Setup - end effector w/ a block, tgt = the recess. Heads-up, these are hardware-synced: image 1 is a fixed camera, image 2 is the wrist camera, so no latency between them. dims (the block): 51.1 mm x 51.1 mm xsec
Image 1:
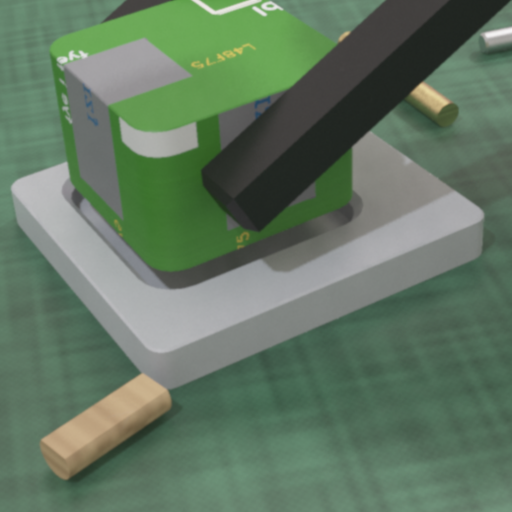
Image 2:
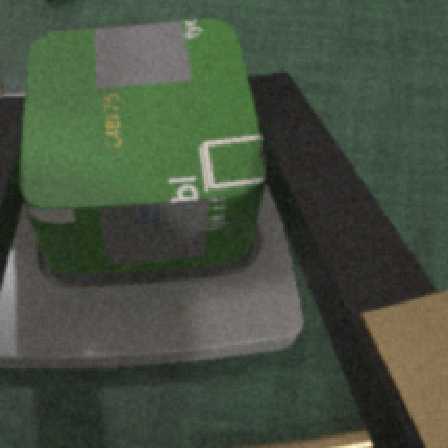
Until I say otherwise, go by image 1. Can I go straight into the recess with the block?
Yes. It's lined up and straight, so push it straight in.

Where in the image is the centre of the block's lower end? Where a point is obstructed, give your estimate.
(207, 185)

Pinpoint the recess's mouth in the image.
(207, 195)

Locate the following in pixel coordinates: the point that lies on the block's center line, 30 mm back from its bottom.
(197, 69)

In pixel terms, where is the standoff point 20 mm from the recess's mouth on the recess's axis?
(201, 120)

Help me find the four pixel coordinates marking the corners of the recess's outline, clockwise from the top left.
(60, 182), (246, 115), (367, 209), (161, 292)

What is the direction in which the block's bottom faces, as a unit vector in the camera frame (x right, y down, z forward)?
[0.10, 0.81, 0.58]

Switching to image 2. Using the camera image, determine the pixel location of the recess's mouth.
(144, 188)

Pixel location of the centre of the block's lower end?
(143, 183)

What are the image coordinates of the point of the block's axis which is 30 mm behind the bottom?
(138, 116)

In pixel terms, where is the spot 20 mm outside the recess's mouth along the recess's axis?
(141, 147)

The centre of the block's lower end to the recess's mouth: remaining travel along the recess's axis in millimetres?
2.8 mm

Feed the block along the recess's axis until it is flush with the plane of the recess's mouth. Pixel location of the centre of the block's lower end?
(144, 188)

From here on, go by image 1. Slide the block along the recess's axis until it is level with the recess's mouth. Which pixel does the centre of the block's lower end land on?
(208, 195)

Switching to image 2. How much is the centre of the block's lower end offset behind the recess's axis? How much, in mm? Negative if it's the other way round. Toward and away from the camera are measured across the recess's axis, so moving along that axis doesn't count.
-0.1

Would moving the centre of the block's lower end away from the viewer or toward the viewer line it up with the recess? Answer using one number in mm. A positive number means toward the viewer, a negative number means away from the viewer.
-0.1
